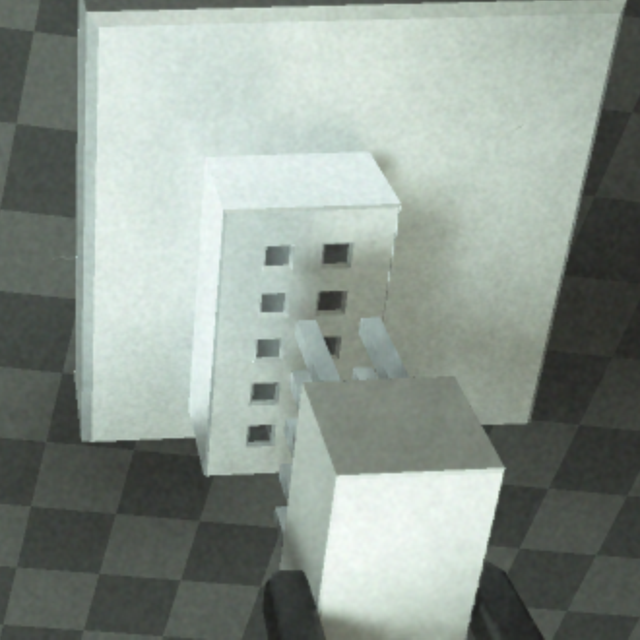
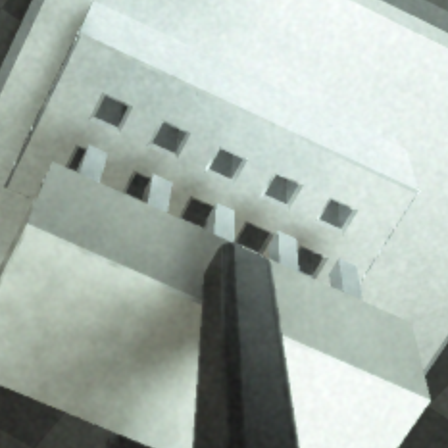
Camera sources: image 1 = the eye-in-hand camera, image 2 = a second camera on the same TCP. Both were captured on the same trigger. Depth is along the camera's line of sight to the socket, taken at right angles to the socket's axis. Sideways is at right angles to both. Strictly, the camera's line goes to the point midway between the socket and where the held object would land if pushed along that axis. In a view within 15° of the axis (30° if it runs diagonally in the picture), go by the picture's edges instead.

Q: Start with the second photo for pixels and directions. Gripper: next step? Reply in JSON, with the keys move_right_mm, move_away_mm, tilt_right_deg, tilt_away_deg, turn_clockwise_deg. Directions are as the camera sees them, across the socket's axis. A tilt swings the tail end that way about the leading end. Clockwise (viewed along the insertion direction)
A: {"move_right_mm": 0.4, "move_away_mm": 0.1, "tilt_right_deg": 0, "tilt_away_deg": 0, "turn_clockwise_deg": 0}

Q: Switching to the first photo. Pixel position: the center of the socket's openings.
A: (297, 349)

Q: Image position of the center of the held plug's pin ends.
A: (324, 423)

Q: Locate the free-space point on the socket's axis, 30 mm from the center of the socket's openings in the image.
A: (371, 545)

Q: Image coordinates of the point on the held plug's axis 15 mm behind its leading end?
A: (364, 528)

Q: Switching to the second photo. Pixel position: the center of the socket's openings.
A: (211, 190)

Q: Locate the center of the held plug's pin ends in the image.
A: (205, 241)

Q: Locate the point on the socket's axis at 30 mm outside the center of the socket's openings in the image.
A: (202, 337)

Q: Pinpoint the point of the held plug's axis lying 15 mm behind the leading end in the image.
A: (199, 320)

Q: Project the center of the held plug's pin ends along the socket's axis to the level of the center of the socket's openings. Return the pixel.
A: (209, 189)

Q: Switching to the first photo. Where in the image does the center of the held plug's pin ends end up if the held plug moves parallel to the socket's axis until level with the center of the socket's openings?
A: (297, 351)
